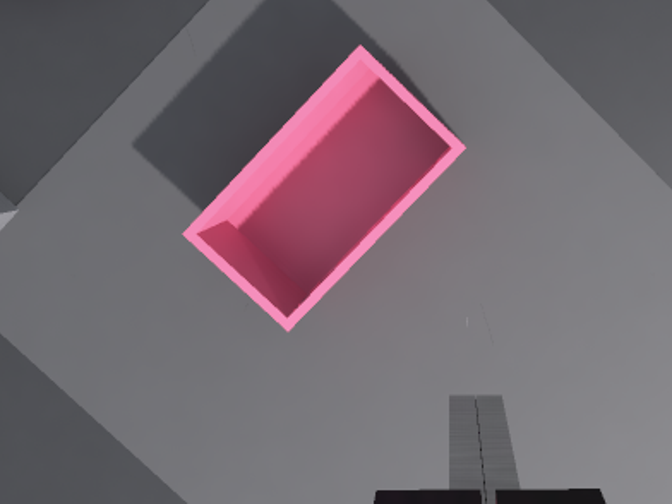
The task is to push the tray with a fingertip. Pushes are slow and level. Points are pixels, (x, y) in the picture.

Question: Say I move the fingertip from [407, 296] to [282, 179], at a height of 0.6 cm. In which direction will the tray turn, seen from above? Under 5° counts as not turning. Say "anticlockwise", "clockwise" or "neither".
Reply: clockwise
